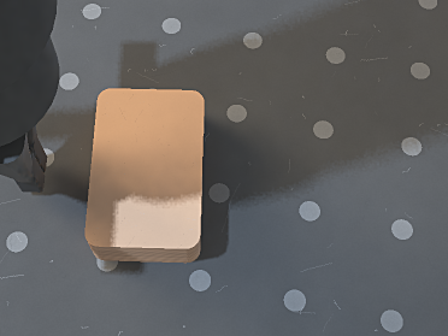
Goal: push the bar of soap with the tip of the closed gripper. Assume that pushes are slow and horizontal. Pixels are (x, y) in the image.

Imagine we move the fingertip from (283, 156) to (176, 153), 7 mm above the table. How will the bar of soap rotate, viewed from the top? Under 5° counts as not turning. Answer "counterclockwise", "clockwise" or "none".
counterclockwise
